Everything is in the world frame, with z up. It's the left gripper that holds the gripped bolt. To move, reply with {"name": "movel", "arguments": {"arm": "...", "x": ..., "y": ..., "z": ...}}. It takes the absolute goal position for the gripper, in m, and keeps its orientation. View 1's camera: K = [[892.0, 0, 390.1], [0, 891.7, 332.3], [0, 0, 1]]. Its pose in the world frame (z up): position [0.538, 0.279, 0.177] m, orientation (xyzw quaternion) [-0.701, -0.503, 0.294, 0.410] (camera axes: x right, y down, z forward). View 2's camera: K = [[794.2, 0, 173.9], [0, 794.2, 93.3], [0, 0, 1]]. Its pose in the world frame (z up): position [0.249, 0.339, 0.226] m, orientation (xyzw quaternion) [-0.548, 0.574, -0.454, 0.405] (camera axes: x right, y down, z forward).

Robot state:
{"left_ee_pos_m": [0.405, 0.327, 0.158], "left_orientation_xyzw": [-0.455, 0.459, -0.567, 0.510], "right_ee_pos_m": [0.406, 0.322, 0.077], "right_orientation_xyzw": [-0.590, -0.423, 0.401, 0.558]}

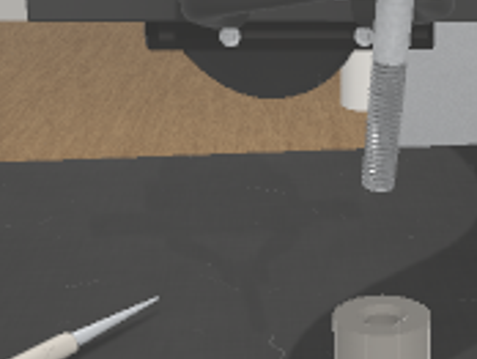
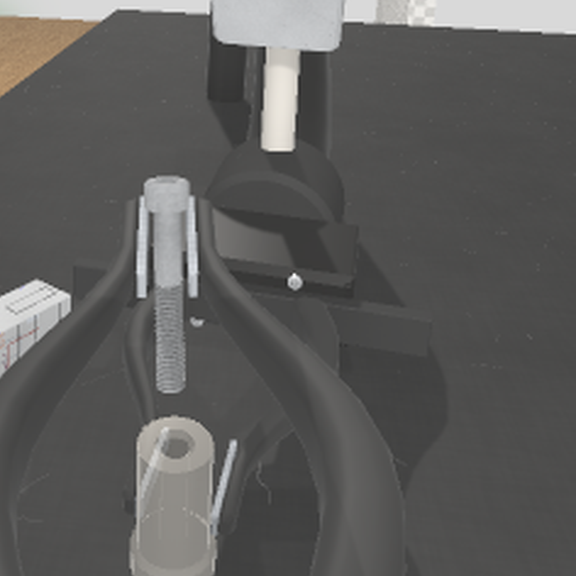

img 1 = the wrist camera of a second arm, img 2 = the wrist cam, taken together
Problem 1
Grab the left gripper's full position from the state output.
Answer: [0.405, 0.327, 0.158]
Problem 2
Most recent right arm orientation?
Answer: [-0.590, -0.423, 0.401, 0.558]
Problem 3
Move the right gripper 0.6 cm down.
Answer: {"name": "movel", "arguments": {"arm": "right", "x": 0.406, "y": 0.322, "z": 0.071}}
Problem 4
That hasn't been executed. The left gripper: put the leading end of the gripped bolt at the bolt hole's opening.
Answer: {"name": "movel", "arguments": {"arm": "left", "x": 0.414, "y": 0.325, "z": 0.137}}
